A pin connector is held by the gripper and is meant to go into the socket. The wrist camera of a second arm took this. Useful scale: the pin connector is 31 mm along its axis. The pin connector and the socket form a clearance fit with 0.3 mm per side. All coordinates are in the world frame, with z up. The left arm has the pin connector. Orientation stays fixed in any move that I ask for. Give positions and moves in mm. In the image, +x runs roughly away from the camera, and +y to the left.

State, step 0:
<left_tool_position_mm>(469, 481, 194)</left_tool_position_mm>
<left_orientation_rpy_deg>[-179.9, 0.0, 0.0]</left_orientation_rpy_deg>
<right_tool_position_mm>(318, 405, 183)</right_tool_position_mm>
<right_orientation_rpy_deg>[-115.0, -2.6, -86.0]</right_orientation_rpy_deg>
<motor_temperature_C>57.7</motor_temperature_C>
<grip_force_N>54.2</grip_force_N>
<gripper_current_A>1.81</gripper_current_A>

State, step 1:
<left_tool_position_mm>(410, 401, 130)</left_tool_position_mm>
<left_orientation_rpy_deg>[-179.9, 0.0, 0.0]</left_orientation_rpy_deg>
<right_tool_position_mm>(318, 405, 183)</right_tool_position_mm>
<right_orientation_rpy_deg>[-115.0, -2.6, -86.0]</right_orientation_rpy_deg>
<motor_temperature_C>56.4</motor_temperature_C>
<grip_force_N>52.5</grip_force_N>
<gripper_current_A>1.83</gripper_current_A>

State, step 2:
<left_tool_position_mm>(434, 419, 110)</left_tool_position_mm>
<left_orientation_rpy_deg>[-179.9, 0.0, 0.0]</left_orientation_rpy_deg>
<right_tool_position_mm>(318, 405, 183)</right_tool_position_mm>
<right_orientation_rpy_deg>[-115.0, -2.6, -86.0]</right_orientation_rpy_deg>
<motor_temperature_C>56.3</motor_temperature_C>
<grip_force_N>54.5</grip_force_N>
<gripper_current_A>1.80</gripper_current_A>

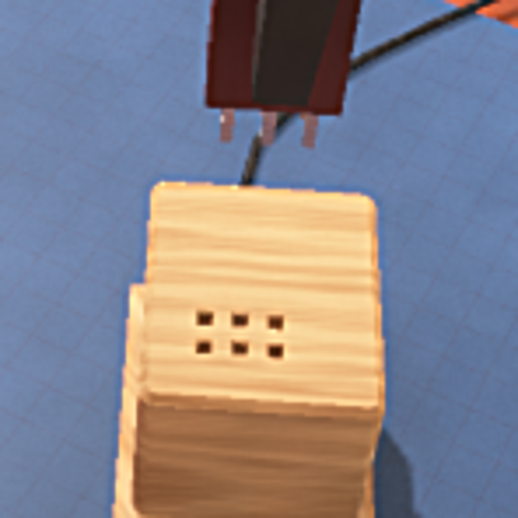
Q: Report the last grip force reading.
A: 54.5 N

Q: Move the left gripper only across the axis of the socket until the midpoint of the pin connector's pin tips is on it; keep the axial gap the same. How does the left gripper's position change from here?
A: (0, 0, 0)
